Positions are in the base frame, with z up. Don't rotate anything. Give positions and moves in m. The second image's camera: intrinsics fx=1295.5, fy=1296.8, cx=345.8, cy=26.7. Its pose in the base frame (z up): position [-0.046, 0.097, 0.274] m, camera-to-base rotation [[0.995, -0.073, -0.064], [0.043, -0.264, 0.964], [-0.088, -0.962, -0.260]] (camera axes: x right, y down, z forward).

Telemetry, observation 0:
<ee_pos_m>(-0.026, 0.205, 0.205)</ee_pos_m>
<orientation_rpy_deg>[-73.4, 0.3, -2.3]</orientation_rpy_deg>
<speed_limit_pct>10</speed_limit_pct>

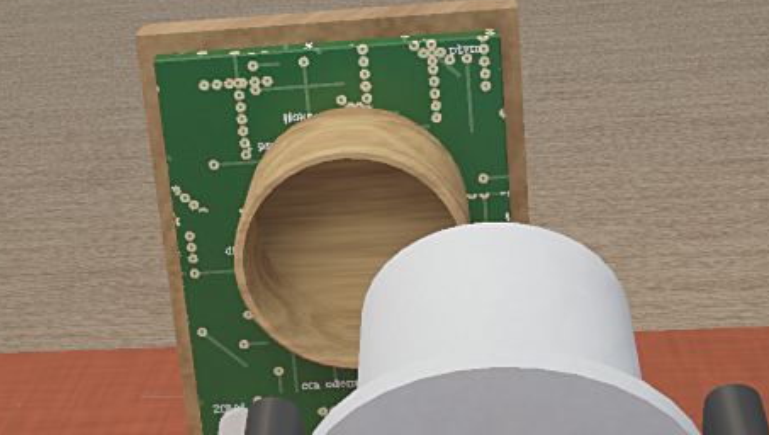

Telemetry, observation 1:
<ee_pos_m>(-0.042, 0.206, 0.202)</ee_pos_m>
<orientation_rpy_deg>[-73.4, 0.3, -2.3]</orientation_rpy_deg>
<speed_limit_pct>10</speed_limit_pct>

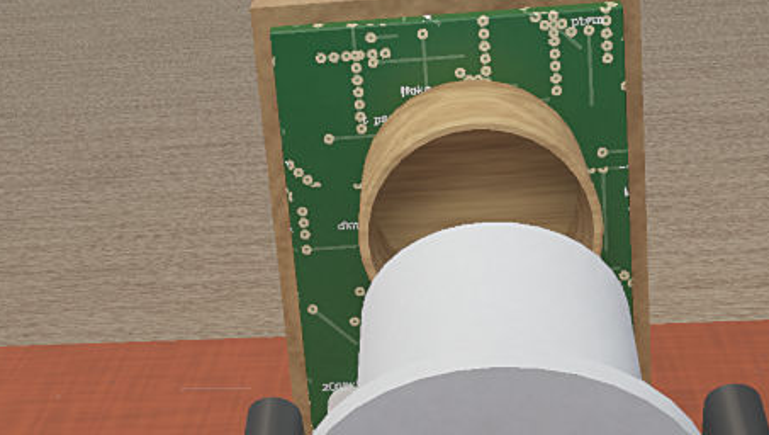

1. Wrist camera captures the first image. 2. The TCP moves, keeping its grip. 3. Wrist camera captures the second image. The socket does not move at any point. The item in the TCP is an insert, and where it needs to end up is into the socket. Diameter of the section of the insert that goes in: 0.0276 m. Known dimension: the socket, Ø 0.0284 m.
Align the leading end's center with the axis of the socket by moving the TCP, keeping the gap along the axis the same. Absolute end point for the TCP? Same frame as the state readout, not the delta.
(-0.042, 0.206, 0.199)
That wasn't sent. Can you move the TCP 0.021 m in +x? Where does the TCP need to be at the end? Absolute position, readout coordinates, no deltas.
(-0.021, 0.206, 0.202)
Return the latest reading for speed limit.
10%
